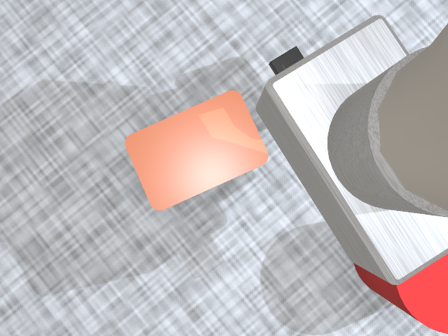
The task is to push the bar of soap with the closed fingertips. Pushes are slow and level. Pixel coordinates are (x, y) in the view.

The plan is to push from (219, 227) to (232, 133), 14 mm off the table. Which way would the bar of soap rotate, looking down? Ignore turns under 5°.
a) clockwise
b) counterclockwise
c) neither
b
